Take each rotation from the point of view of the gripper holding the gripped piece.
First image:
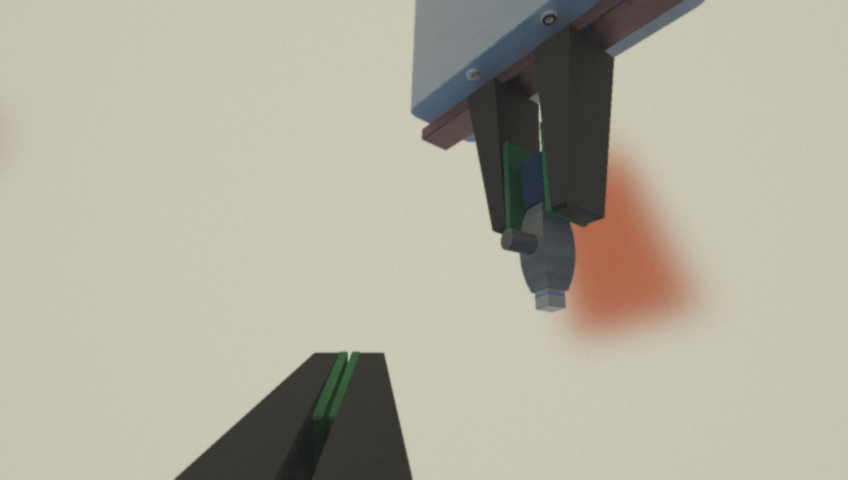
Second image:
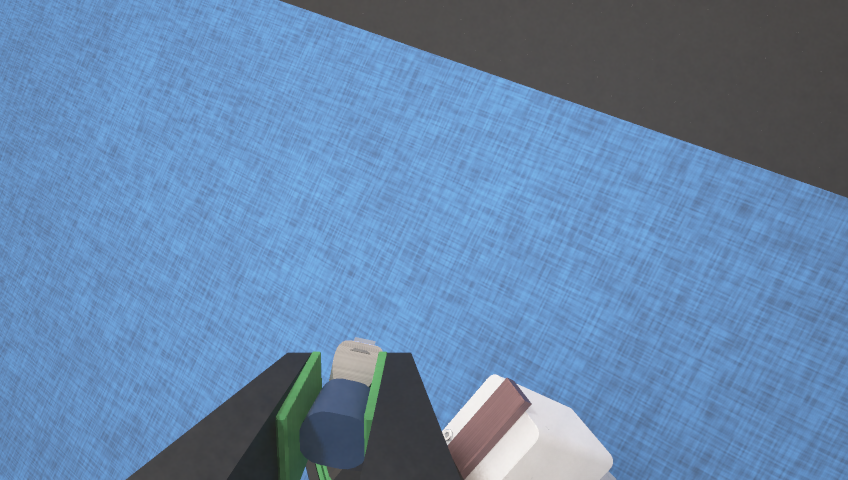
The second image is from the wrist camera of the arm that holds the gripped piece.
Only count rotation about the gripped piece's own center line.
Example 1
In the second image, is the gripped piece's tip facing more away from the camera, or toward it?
Away
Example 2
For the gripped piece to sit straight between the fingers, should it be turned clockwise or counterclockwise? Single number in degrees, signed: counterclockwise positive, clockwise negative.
13
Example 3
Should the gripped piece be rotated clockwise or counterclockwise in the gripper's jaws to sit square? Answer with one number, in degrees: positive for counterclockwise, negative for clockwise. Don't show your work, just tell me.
13
